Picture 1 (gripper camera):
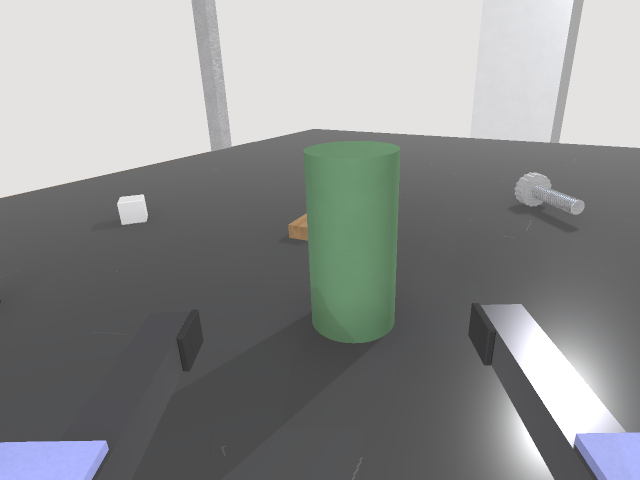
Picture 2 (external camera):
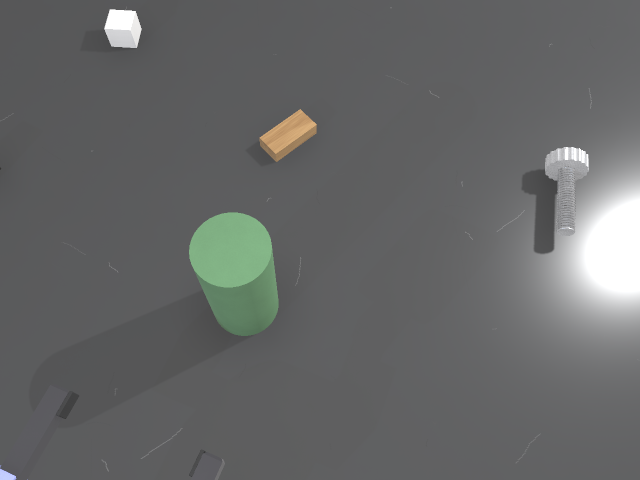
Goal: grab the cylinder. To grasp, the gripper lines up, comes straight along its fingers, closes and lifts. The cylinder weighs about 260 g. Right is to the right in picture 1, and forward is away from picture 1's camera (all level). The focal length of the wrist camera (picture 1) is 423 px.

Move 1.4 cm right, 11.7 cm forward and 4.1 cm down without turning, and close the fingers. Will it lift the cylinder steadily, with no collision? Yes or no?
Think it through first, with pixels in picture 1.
Open fingertips: (278, 276) and (425, 272)
Their height above the table: 3.7 cm
Way in: clear.
The fingers overlap it by 2.3 cm from their tips.
Width at the pads: 5.4 cm
Once gripped, the pads press on it about 15° from head-on.
Weight: about 260 g
Center of mass: (352, 240)
The pads can hold that.
Answer: Yes
